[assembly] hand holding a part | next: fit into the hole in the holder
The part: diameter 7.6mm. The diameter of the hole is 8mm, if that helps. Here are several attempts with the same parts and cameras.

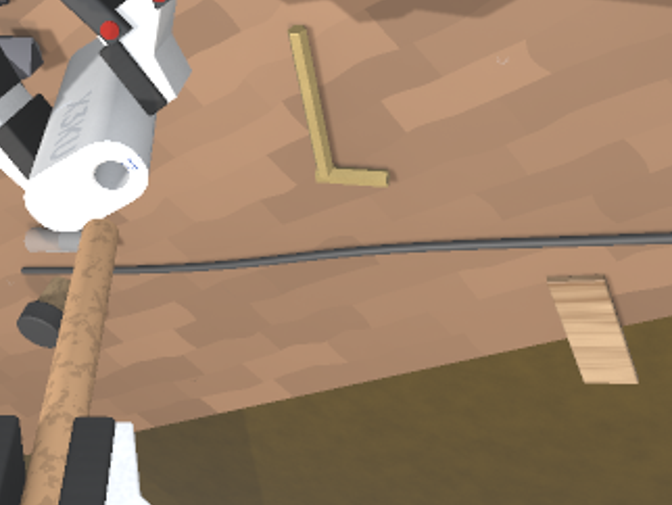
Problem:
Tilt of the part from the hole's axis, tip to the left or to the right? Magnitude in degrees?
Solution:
0 degrees

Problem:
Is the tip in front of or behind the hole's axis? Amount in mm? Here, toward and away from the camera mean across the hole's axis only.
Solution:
0.0 mm

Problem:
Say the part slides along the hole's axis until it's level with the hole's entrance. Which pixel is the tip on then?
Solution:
[111, 176]

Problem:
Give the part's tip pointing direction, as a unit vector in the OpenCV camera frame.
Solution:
[0.00, -0.47, 0.88]

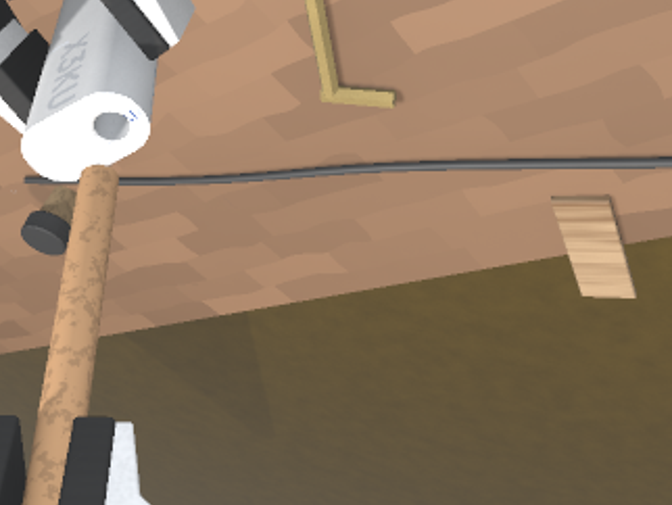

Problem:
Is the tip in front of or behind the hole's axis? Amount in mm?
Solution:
3.5 mm in front

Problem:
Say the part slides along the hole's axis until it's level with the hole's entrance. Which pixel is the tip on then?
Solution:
[110, 114]

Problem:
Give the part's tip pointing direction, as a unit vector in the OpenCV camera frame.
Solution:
[0.02, -0.68, 0.73]

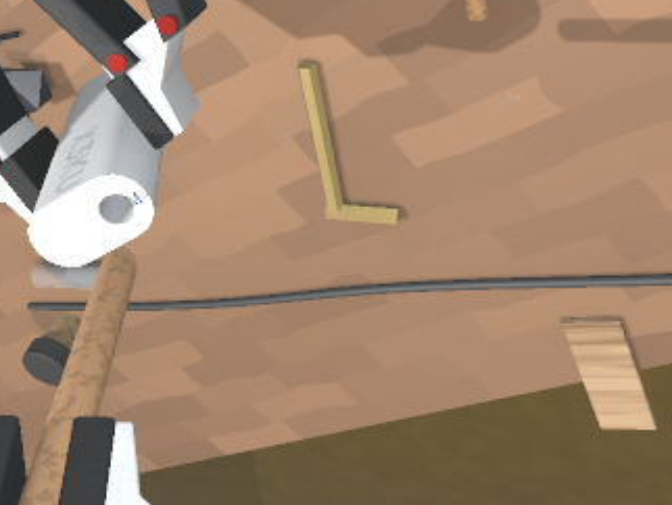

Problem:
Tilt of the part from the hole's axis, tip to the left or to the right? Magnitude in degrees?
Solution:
3 degrees right

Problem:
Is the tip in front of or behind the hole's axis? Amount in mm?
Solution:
3.3 mm behind

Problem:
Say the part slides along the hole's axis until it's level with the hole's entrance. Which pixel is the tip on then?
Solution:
[127, 225]

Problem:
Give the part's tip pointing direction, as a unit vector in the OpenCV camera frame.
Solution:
[0.06, -0.33, 0.94]

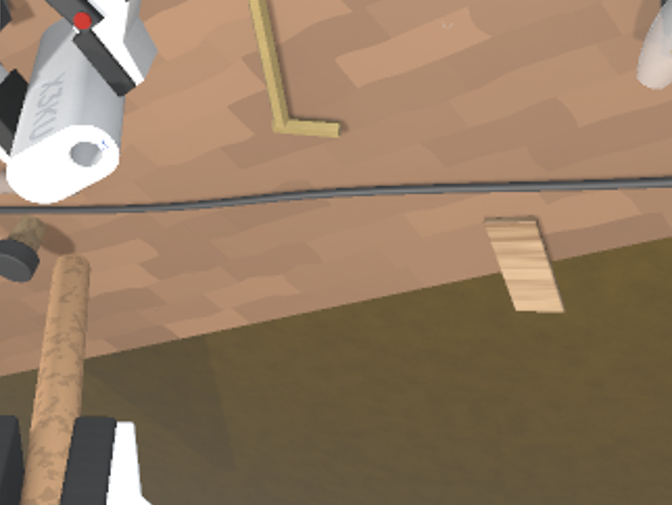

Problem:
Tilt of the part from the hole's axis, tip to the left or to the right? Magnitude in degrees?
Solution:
1 degree left

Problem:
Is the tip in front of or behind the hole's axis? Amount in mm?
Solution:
1.9 mm in front

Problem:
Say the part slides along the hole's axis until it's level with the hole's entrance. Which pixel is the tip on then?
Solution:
[89, 149]

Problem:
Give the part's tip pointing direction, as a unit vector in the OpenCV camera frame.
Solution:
[-0.10, -0.33, 0.94]

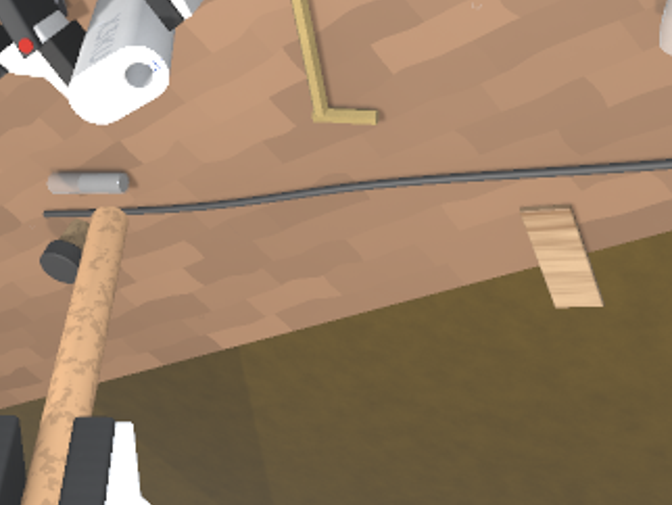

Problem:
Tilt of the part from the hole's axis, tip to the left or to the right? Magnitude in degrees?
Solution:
1 degree right

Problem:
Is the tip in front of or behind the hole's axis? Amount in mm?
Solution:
4.7 mm in front

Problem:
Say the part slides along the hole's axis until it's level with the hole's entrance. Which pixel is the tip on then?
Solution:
[140, 61]

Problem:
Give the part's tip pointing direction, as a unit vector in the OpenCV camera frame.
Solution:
[0.04, -0.52, 0.86]

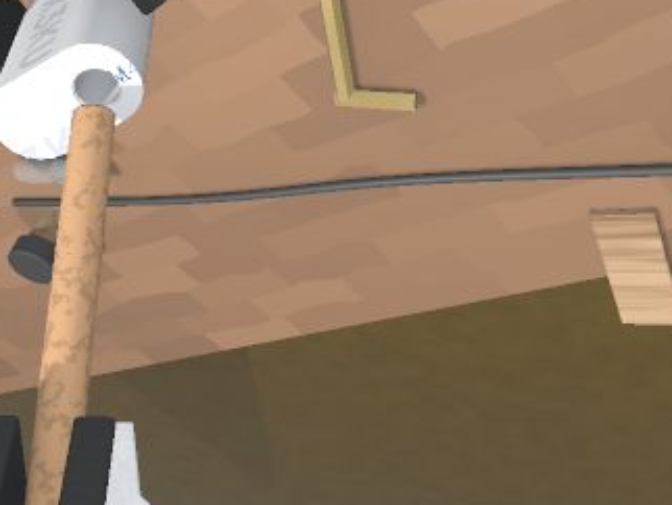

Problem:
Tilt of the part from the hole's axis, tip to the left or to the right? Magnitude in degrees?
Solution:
6 degrees left

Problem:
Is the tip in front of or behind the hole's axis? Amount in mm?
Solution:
1.7 mm behind

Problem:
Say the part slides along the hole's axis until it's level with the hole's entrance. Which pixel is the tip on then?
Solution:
[97, 97]

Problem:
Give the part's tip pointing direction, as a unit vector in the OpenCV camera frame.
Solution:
[0.04, -0.91, 0.41]

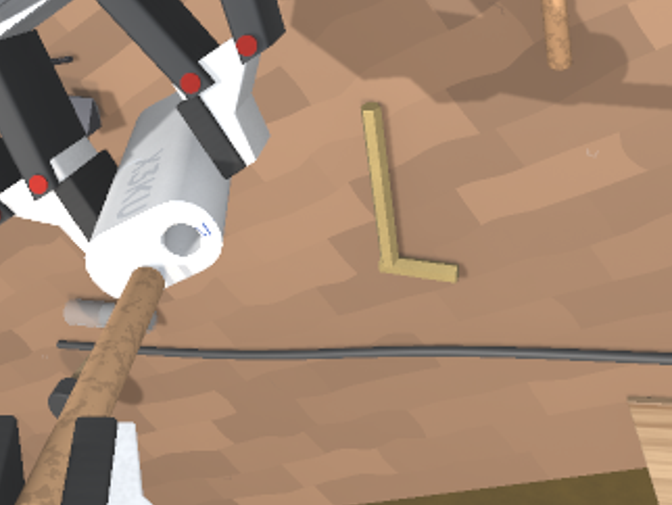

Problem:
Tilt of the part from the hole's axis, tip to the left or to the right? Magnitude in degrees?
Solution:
6 degrees right

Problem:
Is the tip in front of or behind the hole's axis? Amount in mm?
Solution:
11.1 mm behind

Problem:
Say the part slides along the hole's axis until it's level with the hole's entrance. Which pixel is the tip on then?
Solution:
[148, 279]

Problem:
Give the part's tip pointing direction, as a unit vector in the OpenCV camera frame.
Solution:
[0.15, -0.28, 0.95]
